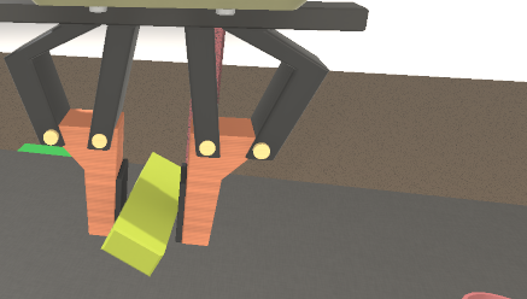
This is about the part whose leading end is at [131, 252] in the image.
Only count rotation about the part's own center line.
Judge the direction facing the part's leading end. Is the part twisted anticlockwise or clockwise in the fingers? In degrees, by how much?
clockwise, 24.5°
